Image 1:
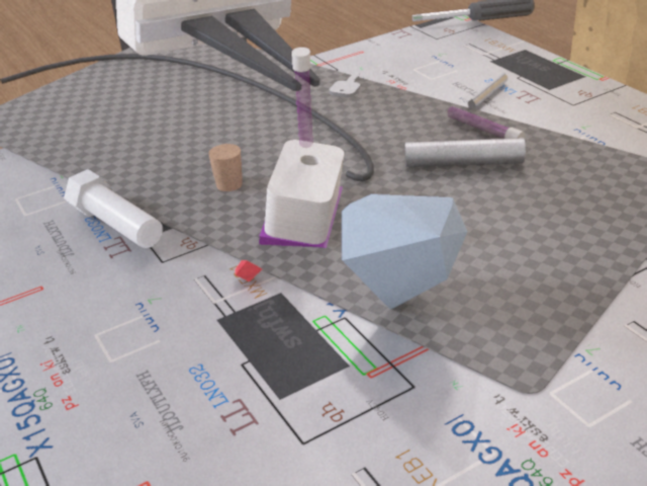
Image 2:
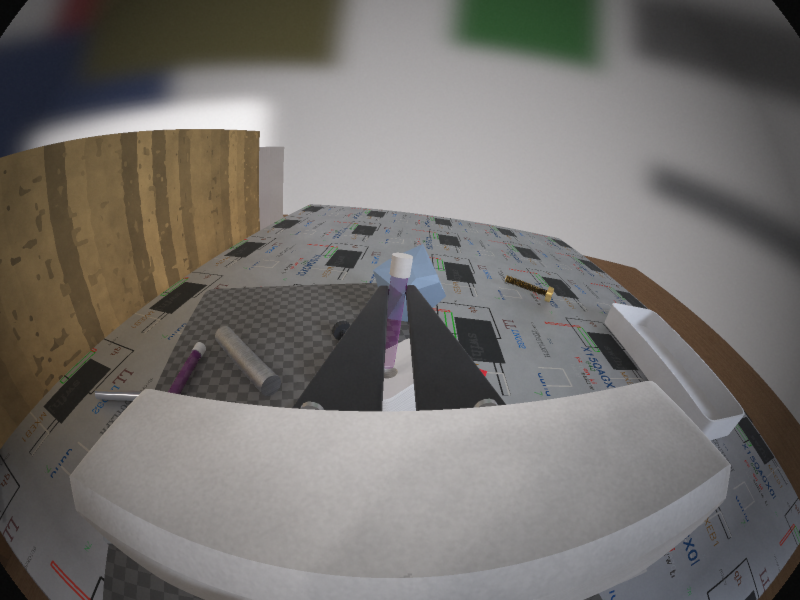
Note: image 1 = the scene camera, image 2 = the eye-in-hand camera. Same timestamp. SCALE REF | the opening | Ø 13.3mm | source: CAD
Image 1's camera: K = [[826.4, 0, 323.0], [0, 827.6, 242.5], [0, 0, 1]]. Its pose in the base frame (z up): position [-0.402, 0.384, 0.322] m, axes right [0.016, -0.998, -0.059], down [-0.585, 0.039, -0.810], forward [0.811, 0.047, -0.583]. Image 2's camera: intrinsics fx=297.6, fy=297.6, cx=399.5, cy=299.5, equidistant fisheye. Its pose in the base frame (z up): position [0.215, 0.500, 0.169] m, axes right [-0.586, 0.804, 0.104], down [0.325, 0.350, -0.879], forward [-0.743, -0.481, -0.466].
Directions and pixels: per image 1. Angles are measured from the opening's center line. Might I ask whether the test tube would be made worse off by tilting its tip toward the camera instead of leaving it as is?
No
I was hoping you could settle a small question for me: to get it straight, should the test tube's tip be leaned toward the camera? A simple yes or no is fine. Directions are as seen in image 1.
Yes
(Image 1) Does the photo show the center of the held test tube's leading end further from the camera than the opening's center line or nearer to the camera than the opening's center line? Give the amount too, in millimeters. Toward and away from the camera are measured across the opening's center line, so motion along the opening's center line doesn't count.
further, 4.3 mm
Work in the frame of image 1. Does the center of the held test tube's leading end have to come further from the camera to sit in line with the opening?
no
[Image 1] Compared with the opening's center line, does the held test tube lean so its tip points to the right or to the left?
right
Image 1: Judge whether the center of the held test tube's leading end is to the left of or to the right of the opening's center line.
left
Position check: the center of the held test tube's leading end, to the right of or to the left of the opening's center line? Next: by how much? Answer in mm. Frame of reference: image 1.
left, 3.6 mm
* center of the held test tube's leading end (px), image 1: [306, 144]
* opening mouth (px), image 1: [310, 160]
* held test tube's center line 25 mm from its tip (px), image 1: [304, 113]
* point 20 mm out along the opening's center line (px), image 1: [312, 134]
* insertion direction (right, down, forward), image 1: [-0.10, 0.79, 0.60]
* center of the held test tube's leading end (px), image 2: [386, 365]
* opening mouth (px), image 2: [387, 372]
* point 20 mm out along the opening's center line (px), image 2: [386, 346]
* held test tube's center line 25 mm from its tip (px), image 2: [391, 330]
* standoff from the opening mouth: 9.4 mm
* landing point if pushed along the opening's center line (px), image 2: [387, 377]
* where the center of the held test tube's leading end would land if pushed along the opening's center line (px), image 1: [305, 156]
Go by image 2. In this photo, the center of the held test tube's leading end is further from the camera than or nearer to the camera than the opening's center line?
nearer
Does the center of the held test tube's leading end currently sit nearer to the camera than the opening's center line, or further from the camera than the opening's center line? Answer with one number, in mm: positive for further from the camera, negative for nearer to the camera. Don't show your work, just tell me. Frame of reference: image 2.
-5.6
